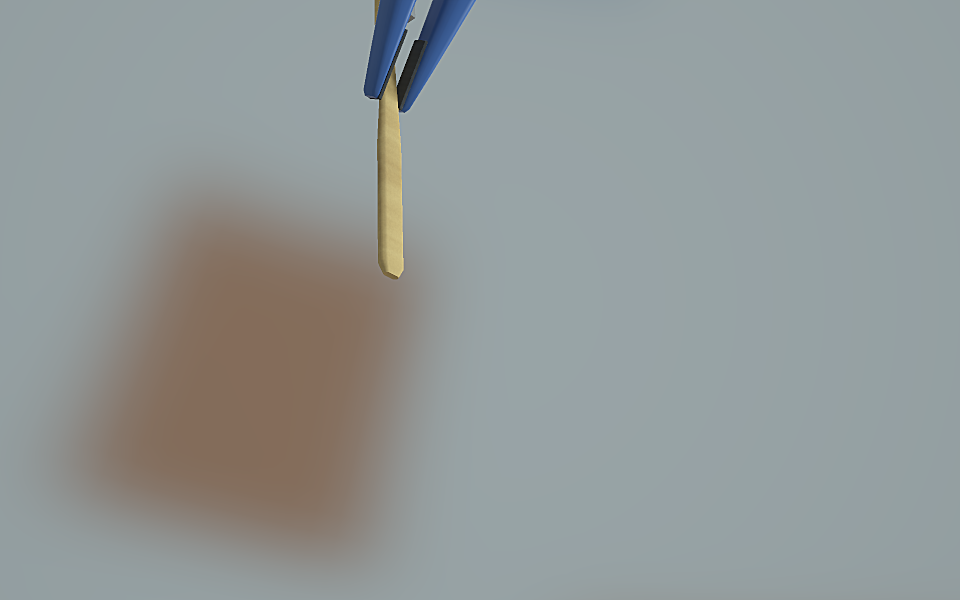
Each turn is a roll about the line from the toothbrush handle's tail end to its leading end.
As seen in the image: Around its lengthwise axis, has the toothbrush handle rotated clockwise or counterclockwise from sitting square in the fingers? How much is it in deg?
7.0° clockwise
